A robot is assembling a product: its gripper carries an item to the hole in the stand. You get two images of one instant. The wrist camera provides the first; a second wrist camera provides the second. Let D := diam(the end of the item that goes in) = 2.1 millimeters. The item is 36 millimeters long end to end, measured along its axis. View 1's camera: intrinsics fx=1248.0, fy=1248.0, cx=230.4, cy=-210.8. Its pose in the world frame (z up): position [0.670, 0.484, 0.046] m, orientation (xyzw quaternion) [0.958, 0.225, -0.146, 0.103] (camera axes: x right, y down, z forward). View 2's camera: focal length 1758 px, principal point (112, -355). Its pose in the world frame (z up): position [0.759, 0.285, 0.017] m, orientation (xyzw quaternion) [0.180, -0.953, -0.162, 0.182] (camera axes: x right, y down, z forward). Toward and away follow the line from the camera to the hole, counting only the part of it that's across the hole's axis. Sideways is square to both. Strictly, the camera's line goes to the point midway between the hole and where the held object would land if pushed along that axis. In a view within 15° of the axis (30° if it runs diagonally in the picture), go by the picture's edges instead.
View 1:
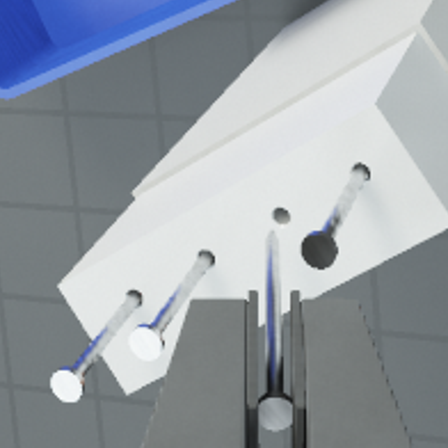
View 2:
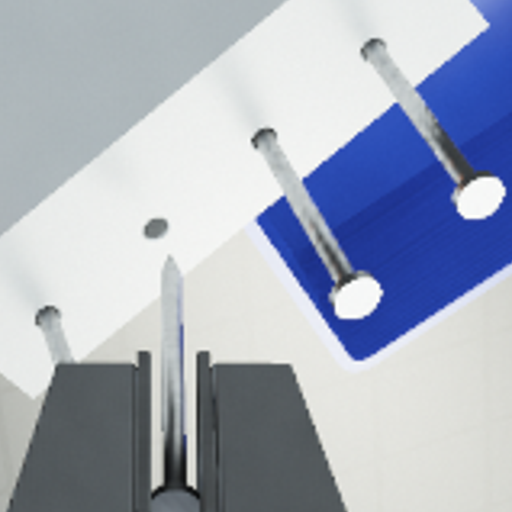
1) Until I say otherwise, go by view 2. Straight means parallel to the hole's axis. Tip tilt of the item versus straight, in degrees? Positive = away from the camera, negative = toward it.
+13.5°
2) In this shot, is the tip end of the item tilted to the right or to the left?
It's tilted to the right.
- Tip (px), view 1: (271, 229)
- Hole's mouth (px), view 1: (281, 217)
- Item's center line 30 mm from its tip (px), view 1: (274, 377)
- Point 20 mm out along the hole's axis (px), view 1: (238, 284)
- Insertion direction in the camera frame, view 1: [0.33, -0.13, 0.94]
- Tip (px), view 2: (170, 254)
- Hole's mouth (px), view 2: (156, 228)
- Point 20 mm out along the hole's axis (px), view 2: (221, 369)
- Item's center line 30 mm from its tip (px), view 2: (174, 462)
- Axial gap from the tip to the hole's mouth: 4.0 mm
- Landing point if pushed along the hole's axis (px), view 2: (158, 229)
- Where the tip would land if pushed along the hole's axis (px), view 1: (279, 216)
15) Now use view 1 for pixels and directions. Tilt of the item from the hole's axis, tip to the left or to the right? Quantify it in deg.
Left, 19.3°
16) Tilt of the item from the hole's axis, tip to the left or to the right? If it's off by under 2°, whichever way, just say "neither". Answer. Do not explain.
Left
